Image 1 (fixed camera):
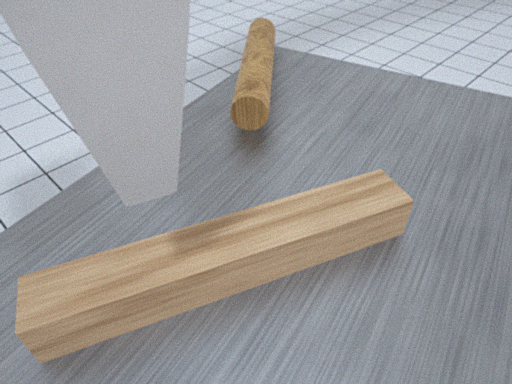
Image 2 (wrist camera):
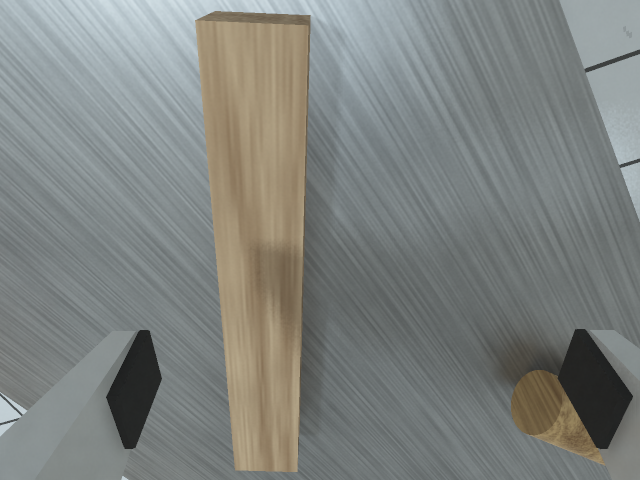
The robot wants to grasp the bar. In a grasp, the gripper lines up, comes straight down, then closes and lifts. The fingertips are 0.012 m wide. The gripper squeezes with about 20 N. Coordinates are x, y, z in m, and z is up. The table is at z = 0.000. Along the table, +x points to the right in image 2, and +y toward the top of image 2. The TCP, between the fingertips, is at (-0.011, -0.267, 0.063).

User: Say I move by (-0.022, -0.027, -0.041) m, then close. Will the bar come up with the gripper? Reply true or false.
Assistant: false

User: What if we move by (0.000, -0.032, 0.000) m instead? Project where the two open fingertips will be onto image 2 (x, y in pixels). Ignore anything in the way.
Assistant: (184, 465) and (523, 465)

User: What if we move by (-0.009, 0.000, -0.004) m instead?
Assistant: (115, 337) and (505, 337)

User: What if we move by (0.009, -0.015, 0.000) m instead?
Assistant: (215, 412) and (588, 412)
